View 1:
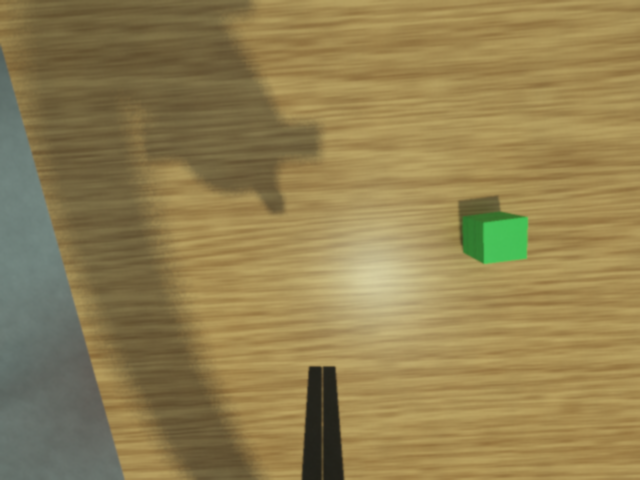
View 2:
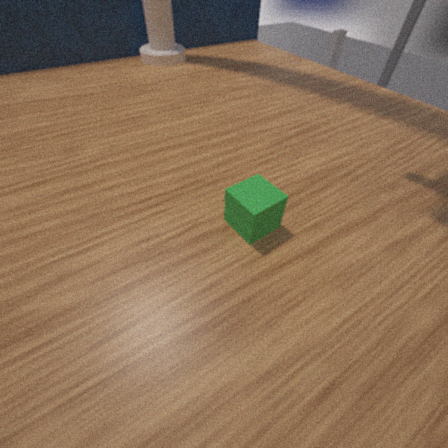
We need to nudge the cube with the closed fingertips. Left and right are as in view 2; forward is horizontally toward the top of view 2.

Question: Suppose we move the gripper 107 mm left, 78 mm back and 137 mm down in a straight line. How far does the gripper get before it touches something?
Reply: About 183 mm
